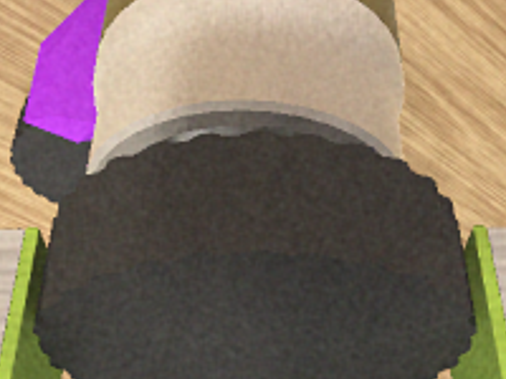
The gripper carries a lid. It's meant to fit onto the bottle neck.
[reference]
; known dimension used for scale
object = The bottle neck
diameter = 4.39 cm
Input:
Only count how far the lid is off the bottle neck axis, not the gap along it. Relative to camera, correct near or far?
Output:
Far
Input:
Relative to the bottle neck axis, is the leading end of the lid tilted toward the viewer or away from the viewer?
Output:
Toward
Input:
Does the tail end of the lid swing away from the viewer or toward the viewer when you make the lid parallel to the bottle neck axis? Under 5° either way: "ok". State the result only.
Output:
ok
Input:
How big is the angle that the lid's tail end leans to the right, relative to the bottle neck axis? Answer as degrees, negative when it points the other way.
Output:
1
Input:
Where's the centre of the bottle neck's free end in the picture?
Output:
(245, 203)
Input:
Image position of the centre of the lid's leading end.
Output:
(256, 242)
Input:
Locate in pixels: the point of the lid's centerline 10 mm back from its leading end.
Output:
(256, 321)
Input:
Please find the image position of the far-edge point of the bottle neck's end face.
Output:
(244, 274)
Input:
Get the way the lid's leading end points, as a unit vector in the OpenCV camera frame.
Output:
[-0.01, -0.76, 0.65]
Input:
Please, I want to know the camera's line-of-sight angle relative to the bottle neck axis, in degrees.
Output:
59
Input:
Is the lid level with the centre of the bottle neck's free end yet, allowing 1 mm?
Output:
No
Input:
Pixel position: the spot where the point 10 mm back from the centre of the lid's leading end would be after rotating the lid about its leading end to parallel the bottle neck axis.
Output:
(254, 320)
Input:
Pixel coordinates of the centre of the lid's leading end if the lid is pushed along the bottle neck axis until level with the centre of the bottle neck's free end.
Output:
(257, 184)
